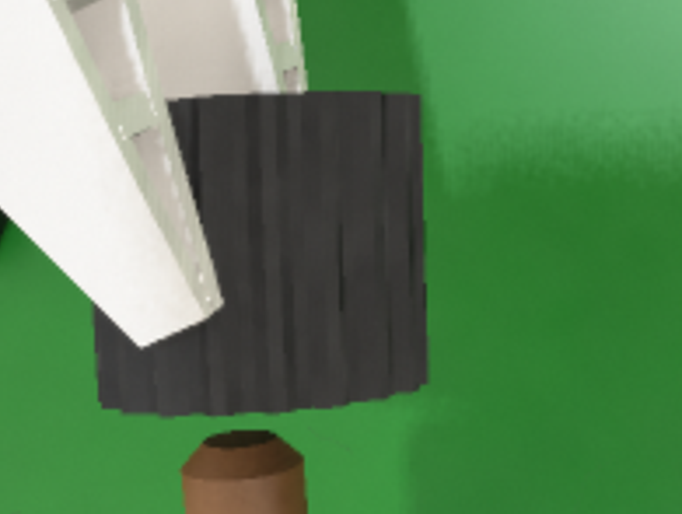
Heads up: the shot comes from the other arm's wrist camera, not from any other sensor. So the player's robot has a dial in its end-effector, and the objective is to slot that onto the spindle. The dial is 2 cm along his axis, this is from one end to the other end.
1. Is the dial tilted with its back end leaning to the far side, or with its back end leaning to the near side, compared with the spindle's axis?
Far side
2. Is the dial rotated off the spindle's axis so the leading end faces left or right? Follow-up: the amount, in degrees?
Left, 1.2°
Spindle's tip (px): (239, 438)
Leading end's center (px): (263, 390)
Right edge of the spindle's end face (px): (276, 435)
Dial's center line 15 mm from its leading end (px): (254, 172)
